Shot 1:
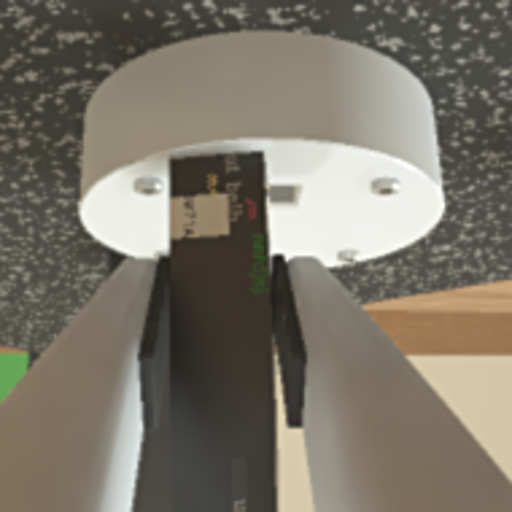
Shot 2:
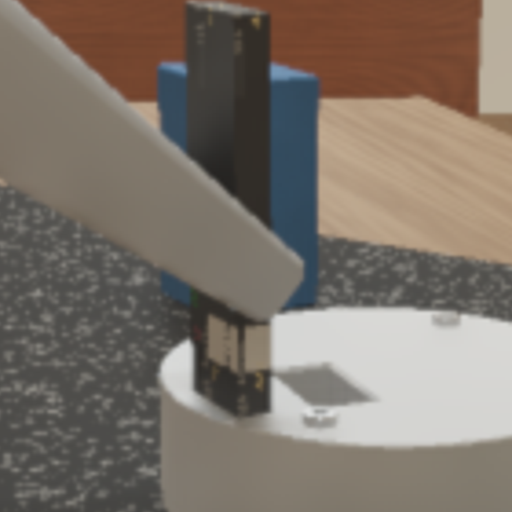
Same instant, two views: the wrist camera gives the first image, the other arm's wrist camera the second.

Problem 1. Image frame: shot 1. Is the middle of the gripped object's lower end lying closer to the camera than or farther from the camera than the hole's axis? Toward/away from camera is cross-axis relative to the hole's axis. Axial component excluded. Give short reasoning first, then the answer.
Shot 1: tip at (218, 161), hole at (242, 196)
Shot 2: tip at (231, 402), hole at (323, 384)
Let g be the gap along the axis, d the offset away from shot 1's camera, and s the offset to the right in shot 1
s ≈ -4.4 mm
In shot 1 it looks -6.3 mm out along the axis: 0.92 g + 0.38 d + 0.01 s = -6.3
In shot 2 it looks -14.5 mm across the axis (right is positive): 0.92 d - 0.39 s = -14.5
Solving: g = 0.5 mm, d = -17.6 mm
=> closer
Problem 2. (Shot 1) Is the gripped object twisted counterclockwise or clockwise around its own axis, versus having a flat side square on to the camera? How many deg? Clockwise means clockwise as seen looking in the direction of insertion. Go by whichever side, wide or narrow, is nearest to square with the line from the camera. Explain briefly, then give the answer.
Across its tip, its midline runs from (172, 165) to (265, 157)
Square to the camera, that would run from (171, 162) to (265, 160)
So it's rolled about 7° counterclockwise
=> 7° counterclockwise
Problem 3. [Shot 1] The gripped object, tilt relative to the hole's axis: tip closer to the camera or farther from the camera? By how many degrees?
0°
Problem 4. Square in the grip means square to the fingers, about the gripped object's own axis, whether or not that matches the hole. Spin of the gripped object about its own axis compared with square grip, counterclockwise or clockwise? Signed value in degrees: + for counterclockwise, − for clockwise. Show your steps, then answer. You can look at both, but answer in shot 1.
Across its tip, its midline runs from (172, 165) to (265, 157)
Square in the fingers, that would run from (171, 162) to (265, 160)
So it's rolled about 8° counterclockwise
=> 8
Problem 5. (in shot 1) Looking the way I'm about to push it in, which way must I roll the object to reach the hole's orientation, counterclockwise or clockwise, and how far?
Clockwise, 8°.
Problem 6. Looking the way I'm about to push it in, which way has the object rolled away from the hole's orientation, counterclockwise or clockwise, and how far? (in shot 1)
Counterclockwise, 8°.
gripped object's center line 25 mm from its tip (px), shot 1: (222, 300)
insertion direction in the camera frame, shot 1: [0.00, -0.98, 0.18]
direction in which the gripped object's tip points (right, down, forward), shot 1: [-0.01, -0.98, 0.18]
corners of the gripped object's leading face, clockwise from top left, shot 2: (192, 391), (225, 386), (272, 413), (237, 419)
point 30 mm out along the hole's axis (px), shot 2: (325, 211)
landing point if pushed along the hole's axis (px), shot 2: (231, 404)
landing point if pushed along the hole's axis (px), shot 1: (218, 158)
